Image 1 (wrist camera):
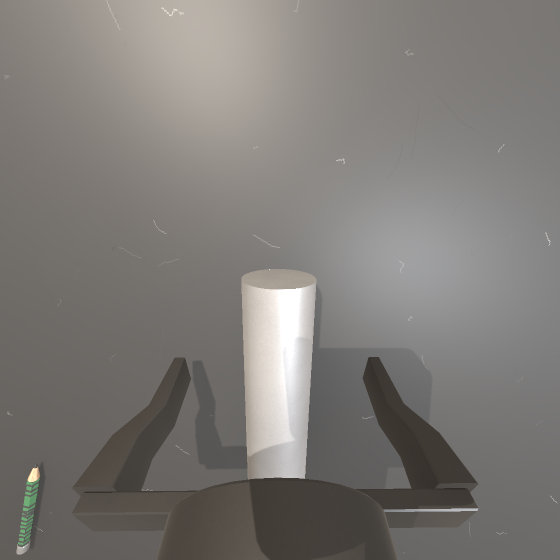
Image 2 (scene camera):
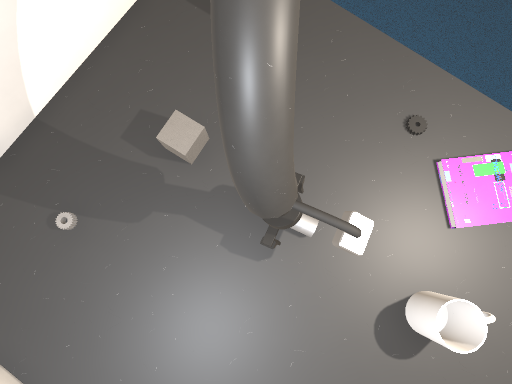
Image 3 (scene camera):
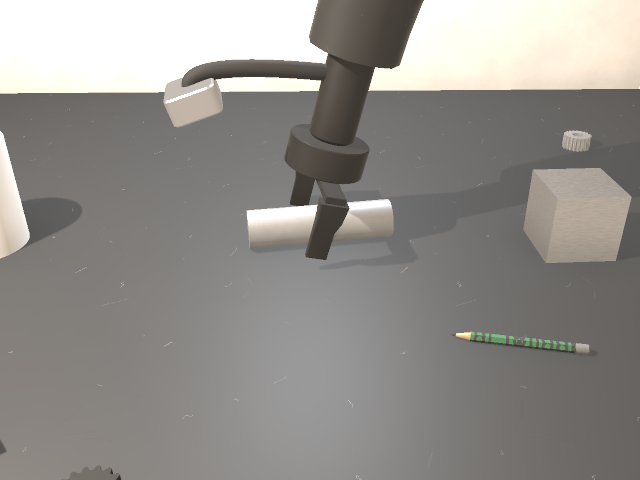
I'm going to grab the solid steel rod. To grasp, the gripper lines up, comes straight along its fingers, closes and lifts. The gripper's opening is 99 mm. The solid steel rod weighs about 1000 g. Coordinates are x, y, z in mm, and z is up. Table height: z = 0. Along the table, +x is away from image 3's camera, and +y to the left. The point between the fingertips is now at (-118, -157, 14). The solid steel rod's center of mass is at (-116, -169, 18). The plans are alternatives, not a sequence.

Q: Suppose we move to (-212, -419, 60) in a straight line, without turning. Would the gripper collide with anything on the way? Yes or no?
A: Yes

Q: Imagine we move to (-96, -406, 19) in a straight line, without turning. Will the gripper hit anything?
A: Yes.

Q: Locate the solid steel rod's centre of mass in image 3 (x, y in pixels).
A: (319, 223)

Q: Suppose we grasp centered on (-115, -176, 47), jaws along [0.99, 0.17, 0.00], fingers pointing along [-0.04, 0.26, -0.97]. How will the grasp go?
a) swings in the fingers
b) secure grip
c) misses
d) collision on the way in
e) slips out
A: c

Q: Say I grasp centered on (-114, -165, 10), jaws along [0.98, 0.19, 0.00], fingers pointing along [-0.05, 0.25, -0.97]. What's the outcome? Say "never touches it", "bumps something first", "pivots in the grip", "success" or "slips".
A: success

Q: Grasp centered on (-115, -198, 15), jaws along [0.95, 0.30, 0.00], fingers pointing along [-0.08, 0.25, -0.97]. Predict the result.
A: It swings in the fingers, since they grip too far from its center of mass.

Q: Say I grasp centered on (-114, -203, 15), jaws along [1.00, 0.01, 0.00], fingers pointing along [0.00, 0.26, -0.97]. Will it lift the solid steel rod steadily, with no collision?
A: No

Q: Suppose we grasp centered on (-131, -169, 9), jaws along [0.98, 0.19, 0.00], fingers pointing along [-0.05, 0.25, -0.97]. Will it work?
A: Yes.

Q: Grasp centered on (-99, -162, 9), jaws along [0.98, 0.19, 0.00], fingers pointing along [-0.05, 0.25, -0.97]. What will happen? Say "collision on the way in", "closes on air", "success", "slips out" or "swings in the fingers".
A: success

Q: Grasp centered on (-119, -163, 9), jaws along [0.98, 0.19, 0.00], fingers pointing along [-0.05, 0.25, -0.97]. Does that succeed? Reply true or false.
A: true

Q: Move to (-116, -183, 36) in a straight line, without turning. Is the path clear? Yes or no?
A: Yes

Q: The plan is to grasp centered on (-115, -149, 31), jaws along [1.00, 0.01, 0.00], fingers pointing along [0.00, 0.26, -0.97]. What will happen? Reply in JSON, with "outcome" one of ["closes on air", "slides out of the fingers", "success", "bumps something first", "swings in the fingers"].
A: {"outcome": "slides out of the fingers"}

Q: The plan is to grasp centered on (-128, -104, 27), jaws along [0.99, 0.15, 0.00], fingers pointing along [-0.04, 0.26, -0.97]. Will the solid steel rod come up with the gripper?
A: No.

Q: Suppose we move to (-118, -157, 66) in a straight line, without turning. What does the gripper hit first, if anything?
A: Nothing

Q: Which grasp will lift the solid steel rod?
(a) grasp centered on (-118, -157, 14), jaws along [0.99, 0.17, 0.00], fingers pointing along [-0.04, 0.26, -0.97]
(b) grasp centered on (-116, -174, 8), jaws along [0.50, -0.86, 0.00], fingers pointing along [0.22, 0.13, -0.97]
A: (a)

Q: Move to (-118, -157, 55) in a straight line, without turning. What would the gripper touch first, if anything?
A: Nothing
